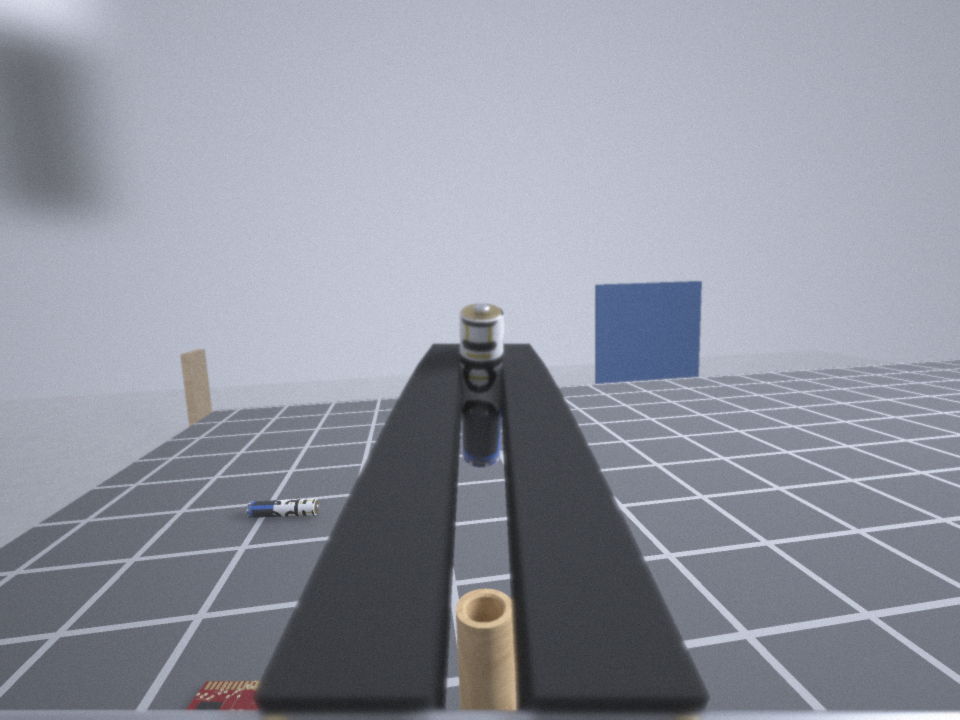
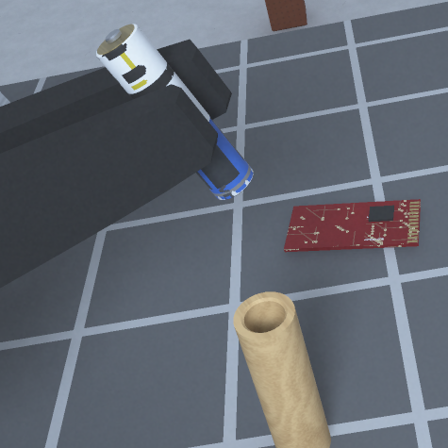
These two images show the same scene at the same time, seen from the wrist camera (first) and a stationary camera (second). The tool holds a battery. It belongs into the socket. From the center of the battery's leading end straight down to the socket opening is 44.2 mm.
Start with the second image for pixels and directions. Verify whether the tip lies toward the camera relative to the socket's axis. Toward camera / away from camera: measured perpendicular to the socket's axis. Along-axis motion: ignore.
yes
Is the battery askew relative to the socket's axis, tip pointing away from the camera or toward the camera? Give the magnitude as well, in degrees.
toward, 6°
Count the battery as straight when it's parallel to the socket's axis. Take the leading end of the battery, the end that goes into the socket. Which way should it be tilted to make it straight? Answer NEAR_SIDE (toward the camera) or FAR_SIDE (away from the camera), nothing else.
FAR_SIDE
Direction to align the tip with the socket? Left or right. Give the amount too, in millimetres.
left, 3 mm
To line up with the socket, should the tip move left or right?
left
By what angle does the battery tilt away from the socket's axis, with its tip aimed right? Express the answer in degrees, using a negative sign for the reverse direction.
20
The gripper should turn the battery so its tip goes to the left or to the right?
So the tip goes to the left.
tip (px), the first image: [481, 455]
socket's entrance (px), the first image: [484, 607]
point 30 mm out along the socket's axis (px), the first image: [481, 508]
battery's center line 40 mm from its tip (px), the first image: [481, 326]
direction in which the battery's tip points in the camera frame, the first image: [0.00, 0.88, 0.48]
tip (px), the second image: [235, 184]
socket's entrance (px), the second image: [264, 314]
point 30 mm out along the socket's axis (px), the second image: [237, 229]
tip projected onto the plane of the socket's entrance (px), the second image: [274, 316]
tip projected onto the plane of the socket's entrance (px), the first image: [486, 600]
